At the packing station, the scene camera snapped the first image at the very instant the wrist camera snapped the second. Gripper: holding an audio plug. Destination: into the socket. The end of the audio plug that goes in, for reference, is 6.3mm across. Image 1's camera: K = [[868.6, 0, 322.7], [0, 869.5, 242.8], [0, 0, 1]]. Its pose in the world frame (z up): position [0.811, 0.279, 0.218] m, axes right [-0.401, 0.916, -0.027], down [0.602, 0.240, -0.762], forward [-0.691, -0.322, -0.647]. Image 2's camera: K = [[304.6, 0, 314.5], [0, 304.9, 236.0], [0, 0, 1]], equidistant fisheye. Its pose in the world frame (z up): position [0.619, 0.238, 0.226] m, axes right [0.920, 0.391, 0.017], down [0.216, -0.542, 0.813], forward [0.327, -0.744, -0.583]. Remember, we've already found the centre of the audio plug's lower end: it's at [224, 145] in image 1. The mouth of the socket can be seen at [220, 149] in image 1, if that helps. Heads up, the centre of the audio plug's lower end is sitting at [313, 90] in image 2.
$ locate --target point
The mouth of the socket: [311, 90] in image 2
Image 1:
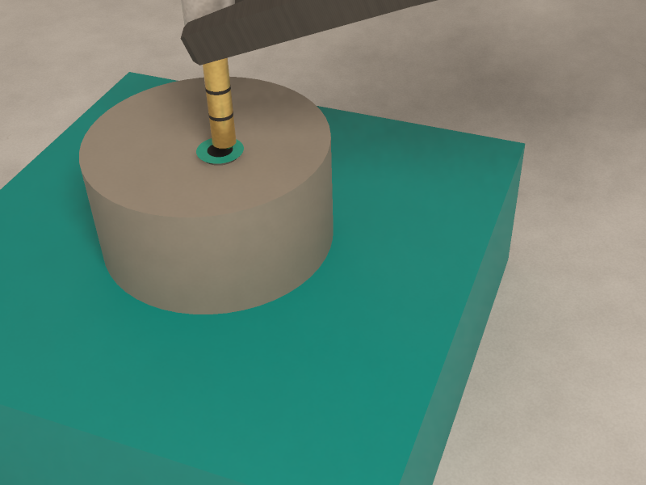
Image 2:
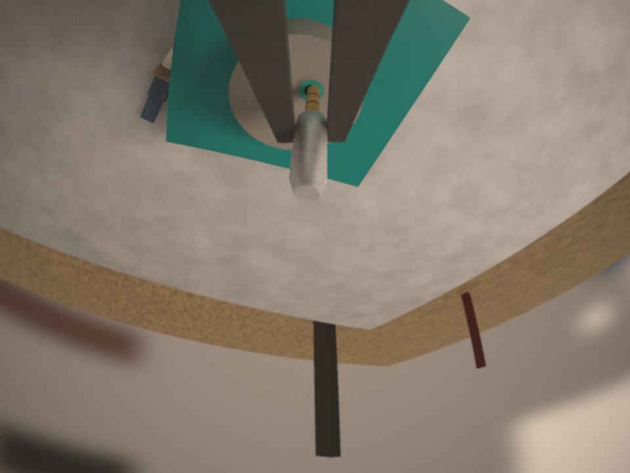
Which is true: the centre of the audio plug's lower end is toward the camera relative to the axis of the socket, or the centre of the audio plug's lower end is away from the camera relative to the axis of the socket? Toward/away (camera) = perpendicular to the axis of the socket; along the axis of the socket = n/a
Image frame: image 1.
toward

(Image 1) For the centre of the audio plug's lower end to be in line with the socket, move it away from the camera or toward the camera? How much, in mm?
away, 1.5 mm

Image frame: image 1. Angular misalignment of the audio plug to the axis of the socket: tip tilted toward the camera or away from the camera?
toward

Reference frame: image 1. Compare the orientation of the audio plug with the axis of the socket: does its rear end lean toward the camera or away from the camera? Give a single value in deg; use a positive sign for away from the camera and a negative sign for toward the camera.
2
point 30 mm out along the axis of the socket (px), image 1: [207, 48]
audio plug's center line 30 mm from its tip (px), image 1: [212, 39]
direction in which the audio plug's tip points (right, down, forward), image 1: [0.03, 0.79, 0.61]
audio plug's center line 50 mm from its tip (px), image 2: [309, 153]
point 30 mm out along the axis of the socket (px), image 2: [311, 122]
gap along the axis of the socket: 2.3 mm
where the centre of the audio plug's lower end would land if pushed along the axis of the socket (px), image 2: [313, 88]
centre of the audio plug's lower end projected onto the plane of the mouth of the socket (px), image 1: [225, 152]

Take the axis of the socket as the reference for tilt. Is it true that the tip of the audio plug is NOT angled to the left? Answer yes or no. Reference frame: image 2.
yes
